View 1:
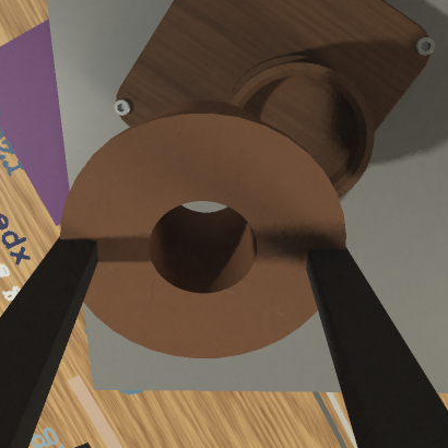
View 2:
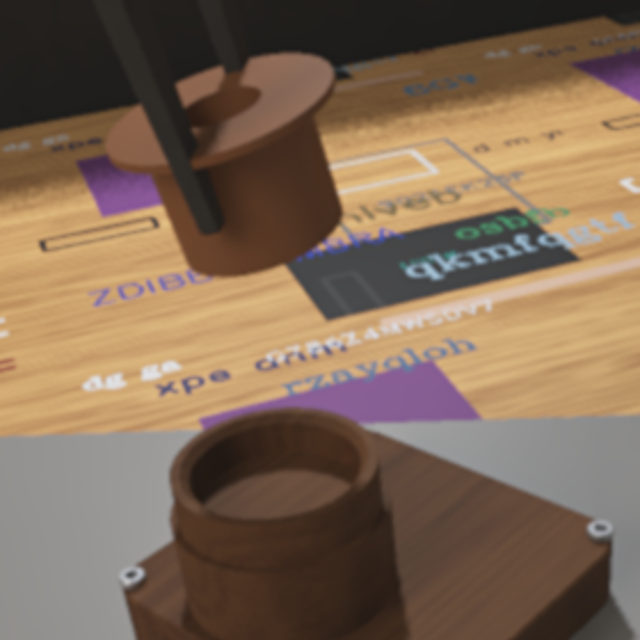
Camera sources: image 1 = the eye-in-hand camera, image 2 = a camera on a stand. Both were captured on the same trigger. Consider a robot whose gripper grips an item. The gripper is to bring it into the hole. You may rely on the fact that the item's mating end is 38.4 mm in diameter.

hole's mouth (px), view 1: (296, 138)
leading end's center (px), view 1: (205, 176)
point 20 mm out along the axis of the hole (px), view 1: (302, 151)
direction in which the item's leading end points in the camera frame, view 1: [0.01, -0.36, 0.93]
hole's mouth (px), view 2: (273, 462)
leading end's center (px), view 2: (264, 233)
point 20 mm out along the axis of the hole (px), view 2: (262, 389)
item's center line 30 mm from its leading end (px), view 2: (219, 110)
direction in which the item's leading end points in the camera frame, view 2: [0.26, 0.73, 0.63]
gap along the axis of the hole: 46.5 mm
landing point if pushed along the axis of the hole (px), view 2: (288, 405)
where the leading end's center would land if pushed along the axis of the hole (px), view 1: (219, 140)
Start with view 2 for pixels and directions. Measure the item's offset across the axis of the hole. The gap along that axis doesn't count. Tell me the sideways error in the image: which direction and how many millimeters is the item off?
Right, 5.7 mm
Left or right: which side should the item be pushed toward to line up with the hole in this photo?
left
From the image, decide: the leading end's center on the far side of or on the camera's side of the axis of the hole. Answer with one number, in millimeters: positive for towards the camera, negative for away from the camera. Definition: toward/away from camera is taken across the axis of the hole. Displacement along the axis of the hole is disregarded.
-25.2
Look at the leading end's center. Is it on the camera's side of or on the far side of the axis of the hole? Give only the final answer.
far side
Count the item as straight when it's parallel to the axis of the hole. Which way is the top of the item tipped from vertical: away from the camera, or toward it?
toward
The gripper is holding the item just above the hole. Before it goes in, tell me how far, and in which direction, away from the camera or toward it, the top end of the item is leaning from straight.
2 degrees, toward the camera
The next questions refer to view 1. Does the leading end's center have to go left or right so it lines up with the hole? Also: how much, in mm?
right, 25.8 mm
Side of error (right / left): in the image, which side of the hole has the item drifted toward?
Left
